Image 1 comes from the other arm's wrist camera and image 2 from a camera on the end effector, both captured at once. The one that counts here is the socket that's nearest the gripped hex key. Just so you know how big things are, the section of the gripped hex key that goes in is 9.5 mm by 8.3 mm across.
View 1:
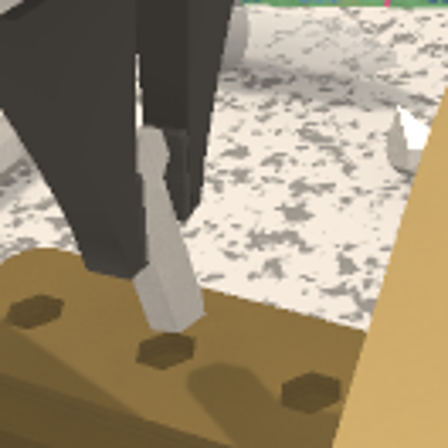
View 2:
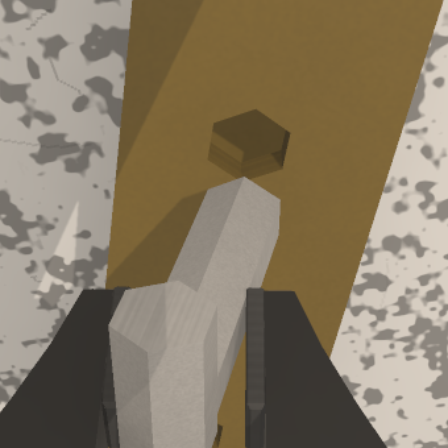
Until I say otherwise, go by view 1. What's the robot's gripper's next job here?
Swing the gripped hex key's rear end 9° right and 10° away from the camera, pivoting on its tip. Turn it 9° clockwise, as seen from its rear end. Move the gripped hex key 2.4 mm left and 2.0 mm away from the camera. Then guide it straight in.
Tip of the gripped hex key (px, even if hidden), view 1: x=177, y=313
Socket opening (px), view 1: x=166, y=350
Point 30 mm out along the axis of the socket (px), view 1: x=146, y=183
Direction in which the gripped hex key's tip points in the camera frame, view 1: [0.12, 0.81, 0.57]
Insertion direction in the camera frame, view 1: [0.01, 0.92, 0.38]
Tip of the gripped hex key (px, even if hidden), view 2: x=244, y=209
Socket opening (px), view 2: x=248, y=146
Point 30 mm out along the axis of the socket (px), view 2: x=252, y=328
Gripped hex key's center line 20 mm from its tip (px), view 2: x=200, y=323
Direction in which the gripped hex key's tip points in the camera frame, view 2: [0.23, -0.67, 0.70]
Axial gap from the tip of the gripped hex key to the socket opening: 7.7 mm
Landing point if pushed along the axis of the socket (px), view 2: x=244, y=168
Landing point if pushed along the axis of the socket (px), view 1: x=182, y=354
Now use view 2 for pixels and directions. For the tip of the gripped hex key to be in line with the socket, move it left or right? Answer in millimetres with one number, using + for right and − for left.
0.6
